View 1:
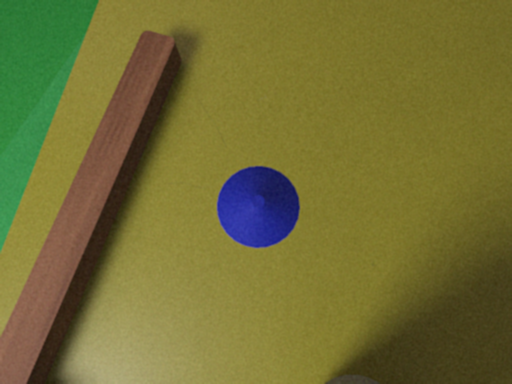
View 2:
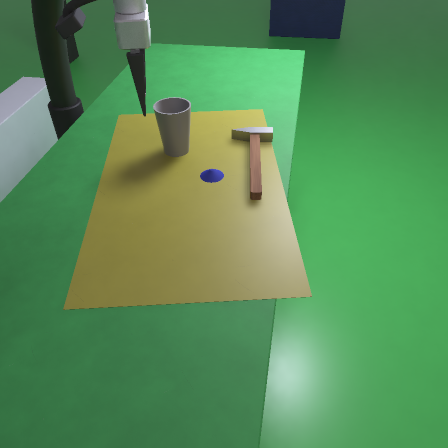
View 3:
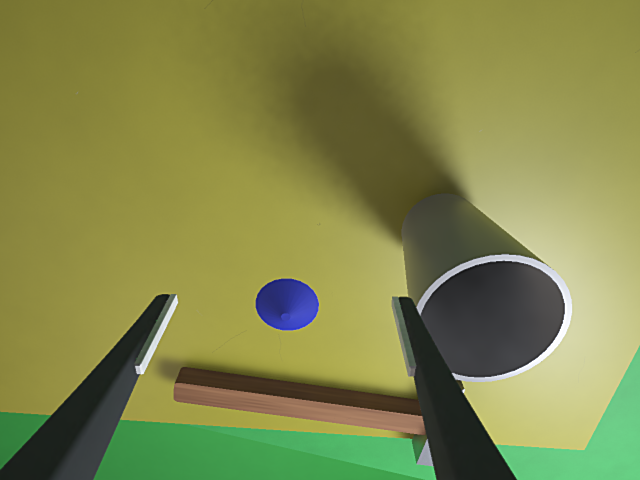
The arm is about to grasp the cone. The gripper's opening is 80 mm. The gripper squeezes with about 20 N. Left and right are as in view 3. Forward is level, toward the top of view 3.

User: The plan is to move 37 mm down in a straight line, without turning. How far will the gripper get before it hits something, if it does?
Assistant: All the way
